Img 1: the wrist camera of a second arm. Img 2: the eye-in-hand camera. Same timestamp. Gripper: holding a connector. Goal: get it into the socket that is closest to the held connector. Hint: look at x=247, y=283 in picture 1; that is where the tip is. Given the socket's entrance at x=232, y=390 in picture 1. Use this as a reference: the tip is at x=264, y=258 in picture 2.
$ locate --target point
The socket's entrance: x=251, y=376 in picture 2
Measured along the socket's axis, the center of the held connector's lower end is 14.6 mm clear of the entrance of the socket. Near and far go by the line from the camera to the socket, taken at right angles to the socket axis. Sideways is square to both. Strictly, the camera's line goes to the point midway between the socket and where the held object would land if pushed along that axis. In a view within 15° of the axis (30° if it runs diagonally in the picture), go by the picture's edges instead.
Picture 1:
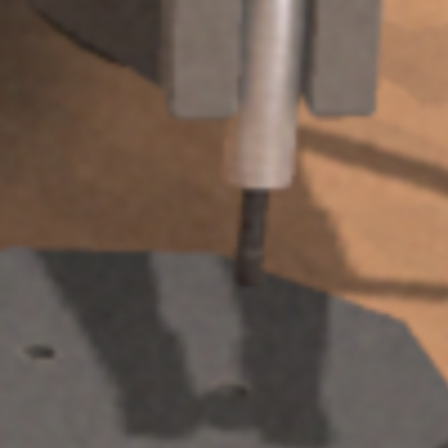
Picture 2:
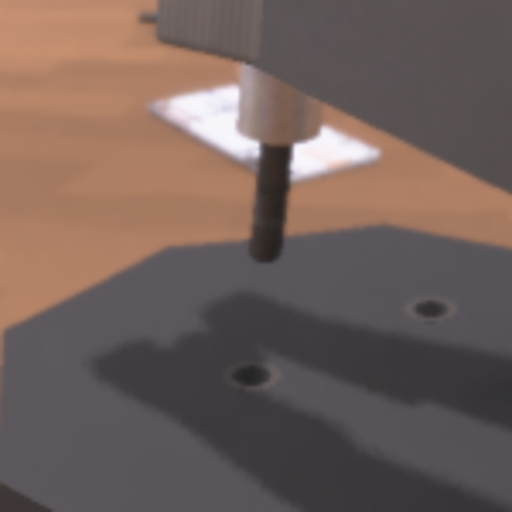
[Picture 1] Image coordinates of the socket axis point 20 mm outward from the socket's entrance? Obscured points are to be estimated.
x=254, y=246
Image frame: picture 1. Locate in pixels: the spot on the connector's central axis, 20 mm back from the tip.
x=261, y=131
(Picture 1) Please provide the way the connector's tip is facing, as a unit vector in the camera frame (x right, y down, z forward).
[-0.06, 0.92, 0.40]
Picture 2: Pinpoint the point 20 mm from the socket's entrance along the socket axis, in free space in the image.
x=260, y=208
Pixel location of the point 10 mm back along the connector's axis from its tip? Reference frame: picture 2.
x=274, y=168
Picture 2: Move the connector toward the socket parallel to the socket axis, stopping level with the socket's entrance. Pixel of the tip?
x=257, y=378
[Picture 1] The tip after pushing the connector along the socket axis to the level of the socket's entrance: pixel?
x=231, y=387
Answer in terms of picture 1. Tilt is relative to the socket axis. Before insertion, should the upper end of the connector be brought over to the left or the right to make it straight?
right
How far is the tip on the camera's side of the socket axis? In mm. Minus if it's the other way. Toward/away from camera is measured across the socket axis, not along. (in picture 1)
-0.7
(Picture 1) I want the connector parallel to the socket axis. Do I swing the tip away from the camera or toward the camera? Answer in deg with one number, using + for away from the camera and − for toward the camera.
2
